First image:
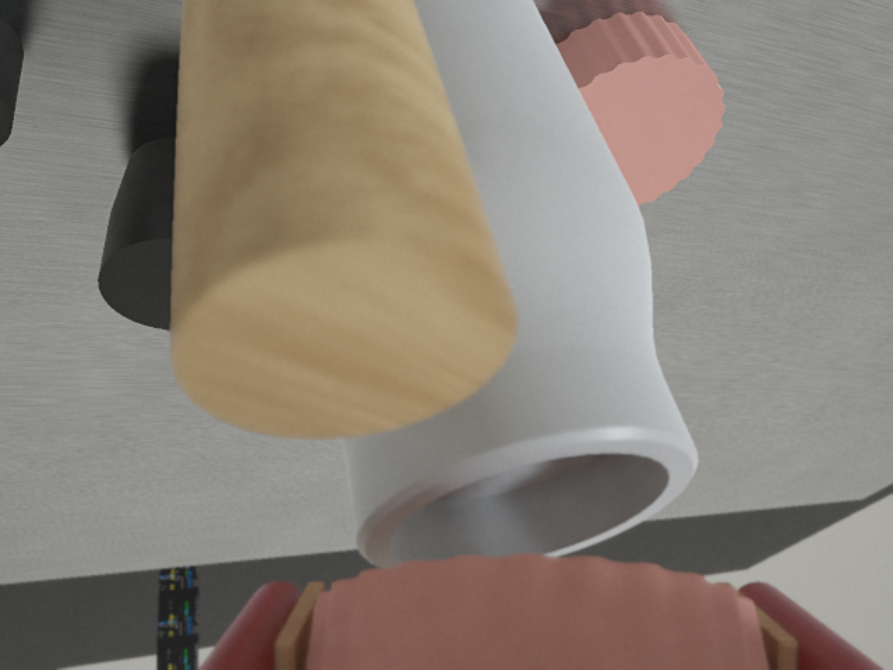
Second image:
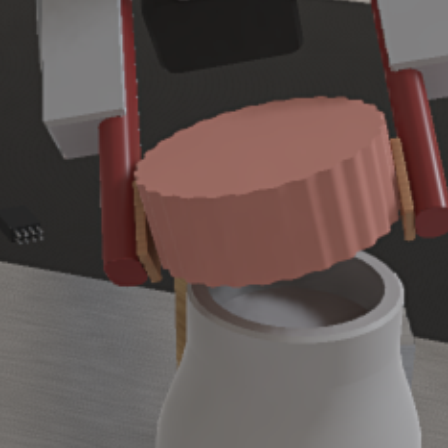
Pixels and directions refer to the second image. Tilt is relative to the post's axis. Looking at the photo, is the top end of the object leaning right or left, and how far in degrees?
Left, 14°

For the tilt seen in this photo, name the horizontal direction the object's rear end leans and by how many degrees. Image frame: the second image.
Left, 14°

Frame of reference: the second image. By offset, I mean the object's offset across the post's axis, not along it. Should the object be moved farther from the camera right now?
No

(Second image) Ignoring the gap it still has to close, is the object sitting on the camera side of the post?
No

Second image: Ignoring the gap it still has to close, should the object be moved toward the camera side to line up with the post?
Yes

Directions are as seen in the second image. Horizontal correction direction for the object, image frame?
right

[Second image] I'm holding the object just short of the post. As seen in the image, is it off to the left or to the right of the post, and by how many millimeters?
To the left, 4.2 mm

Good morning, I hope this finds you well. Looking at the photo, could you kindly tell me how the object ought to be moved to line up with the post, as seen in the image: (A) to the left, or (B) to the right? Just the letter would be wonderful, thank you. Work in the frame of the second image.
B
